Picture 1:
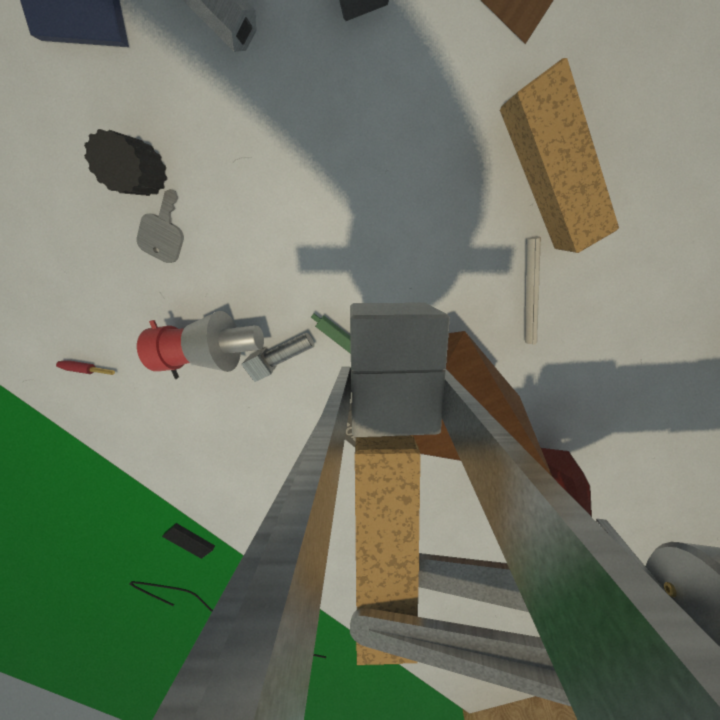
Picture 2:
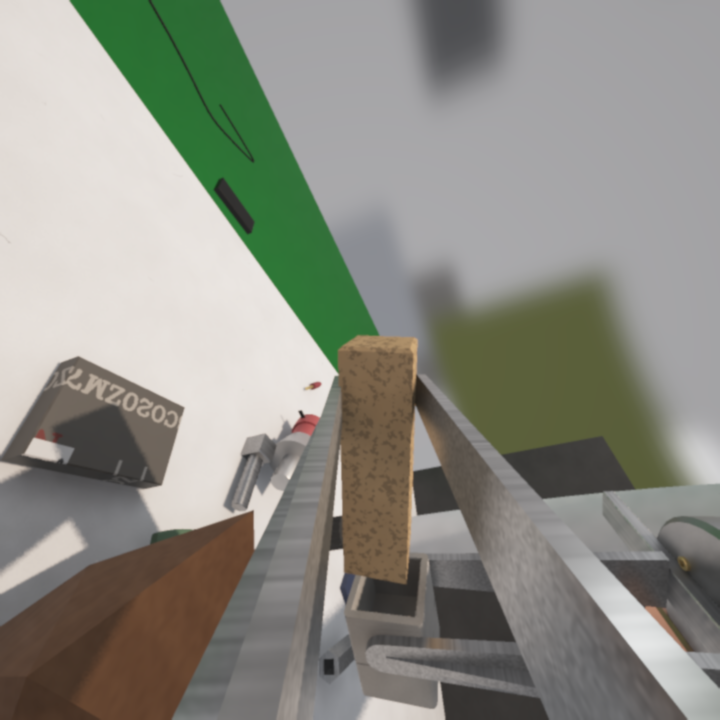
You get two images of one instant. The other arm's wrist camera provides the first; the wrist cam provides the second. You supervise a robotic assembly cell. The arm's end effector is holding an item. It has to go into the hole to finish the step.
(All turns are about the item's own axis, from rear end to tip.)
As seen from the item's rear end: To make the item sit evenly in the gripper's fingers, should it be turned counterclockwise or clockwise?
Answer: Counterclockwise

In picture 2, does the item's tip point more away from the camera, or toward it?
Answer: Away
